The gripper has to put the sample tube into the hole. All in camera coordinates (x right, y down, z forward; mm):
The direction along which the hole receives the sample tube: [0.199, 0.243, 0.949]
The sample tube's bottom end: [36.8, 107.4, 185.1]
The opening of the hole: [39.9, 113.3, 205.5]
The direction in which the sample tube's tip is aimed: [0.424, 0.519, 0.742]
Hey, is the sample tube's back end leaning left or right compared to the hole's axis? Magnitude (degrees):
left, 14°
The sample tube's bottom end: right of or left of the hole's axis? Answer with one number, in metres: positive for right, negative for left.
0.001
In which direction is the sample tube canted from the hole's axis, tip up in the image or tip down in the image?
down
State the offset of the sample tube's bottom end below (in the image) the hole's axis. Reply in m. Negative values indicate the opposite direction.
-0.001
